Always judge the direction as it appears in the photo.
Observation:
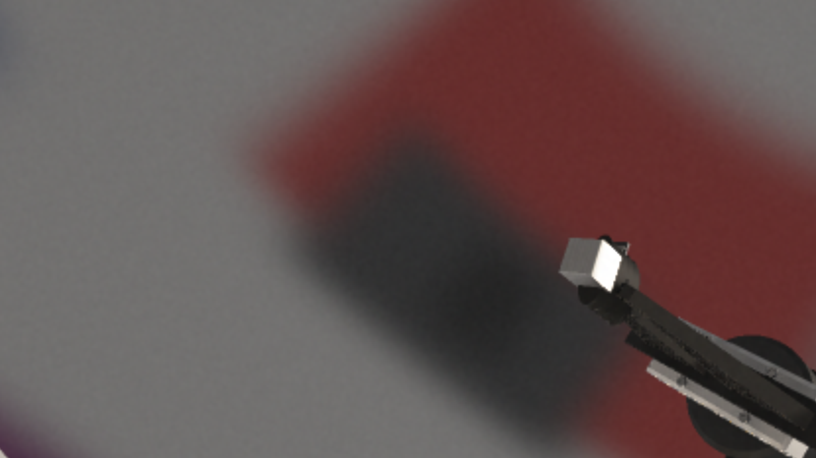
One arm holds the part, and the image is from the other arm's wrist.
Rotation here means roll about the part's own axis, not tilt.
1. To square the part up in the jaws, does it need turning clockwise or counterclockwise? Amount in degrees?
Clockwise, 17°
